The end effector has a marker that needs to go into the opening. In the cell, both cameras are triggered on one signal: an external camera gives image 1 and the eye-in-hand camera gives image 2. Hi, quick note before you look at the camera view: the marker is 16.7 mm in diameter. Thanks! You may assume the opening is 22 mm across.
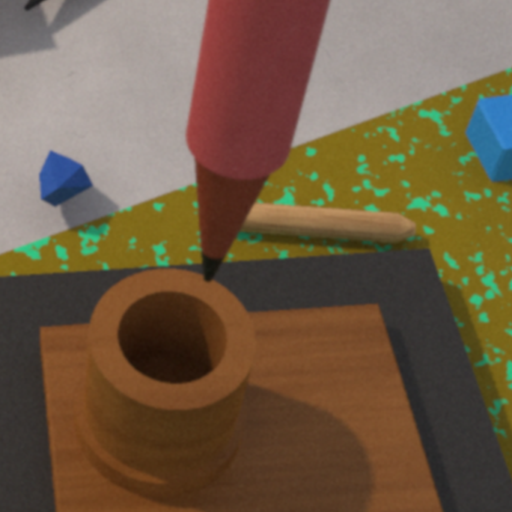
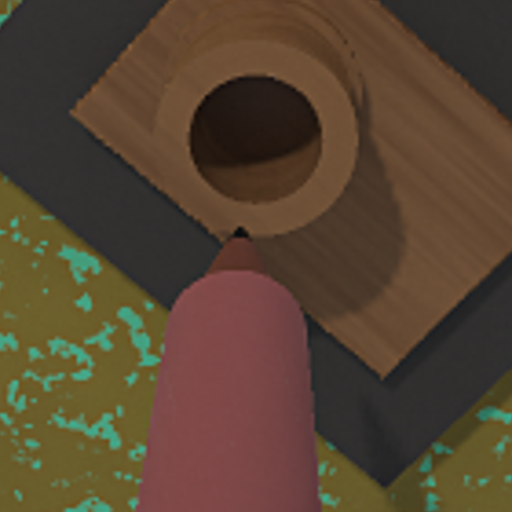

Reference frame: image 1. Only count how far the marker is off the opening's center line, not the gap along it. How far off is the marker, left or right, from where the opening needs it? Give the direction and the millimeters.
4.7 mm right
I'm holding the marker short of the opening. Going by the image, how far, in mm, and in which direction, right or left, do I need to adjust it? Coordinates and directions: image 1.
4.7 mm, left
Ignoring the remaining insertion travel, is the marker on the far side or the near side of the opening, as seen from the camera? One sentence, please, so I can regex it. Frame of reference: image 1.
It is on the near side.
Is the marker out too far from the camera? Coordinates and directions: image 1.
No
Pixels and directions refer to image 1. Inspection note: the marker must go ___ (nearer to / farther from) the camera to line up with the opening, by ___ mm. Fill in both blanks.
Farther from, 4.3 mm
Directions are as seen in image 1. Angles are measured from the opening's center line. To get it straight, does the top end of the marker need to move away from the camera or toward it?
Toward
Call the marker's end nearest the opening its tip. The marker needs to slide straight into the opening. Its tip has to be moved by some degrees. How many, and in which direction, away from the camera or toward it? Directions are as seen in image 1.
2 degrees, away from the camera.
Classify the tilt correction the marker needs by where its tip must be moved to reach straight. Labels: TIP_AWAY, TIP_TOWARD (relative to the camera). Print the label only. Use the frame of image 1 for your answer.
TIP_AWAY
